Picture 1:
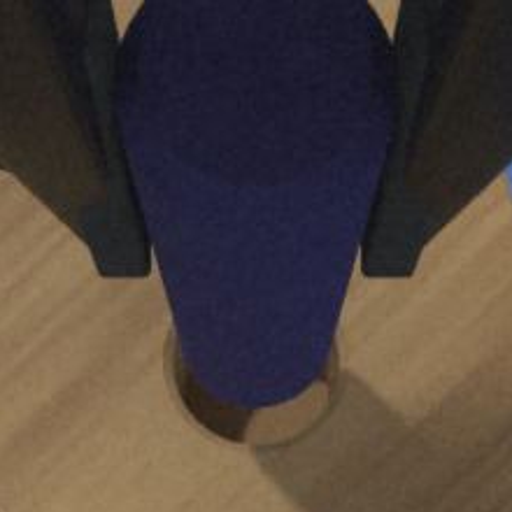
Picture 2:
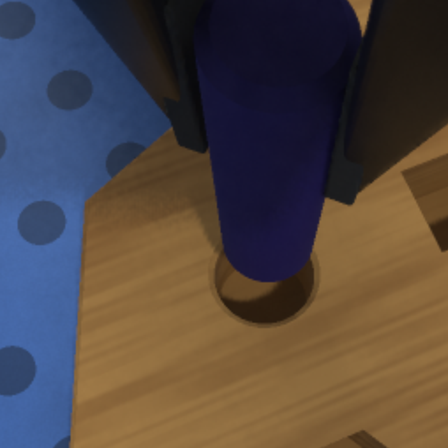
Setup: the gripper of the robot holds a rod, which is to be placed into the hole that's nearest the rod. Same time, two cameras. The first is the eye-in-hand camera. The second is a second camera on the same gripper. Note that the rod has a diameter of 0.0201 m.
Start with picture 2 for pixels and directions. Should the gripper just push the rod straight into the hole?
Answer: Yes. It's lined up and straight, so slide it straight in.
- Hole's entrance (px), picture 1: (256, 360)
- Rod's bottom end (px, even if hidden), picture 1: (255, 336)
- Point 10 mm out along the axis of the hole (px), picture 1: (256, 342)
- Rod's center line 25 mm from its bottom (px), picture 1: (255, 274)
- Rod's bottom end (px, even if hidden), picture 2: (267, 242)
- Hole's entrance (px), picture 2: (264, 273)
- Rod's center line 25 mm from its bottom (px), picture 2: (270, 190)
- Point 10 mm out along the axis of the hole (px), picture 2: (265, 259)
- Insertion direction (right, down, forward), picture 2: [-0.03, 0.22, 0.98]
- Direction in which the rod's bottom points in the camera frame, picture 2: [-0.03, 0.21, 0.98]
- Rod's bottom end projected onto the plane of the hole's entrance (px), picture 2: (266, 269)
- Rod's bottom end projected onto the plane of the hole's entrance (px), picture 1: (255, 368)
